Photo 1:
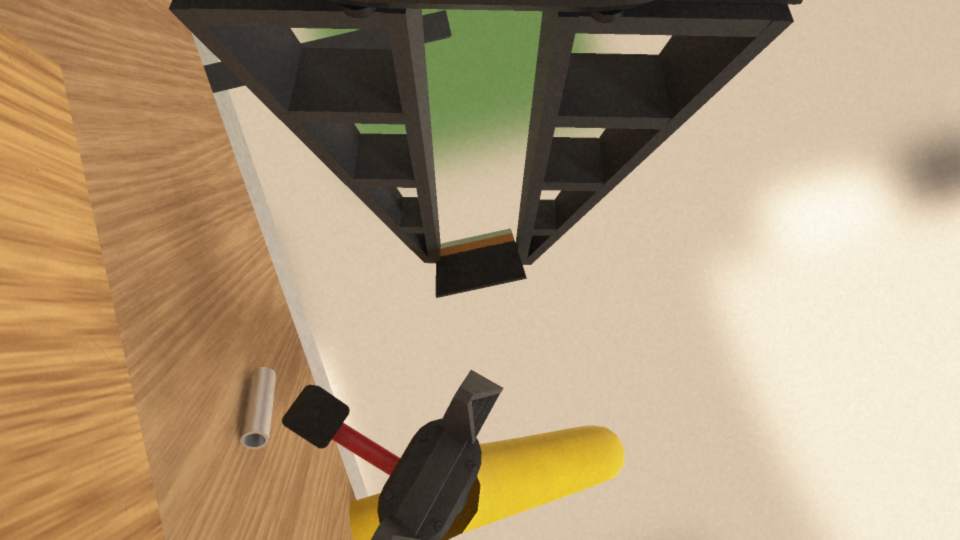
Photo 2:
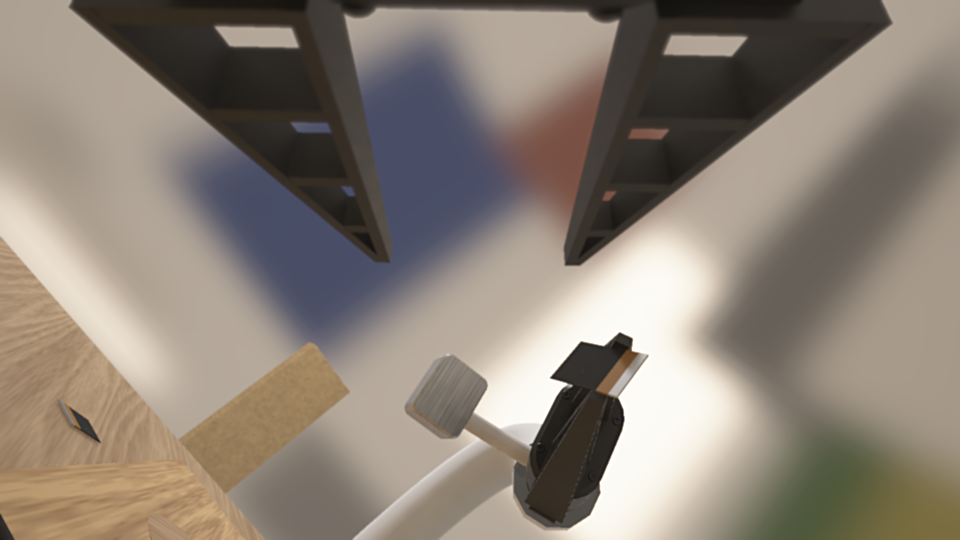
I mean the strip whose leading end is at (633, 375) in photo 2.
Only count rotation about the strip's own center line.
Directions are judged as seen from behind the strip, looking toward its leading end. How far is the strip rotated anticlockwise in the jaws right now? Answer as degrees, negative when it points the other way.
13
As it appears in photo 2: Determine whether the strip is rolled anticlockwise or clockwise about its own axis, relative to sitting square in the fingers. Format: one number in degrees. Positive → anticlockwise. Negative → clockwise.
-13
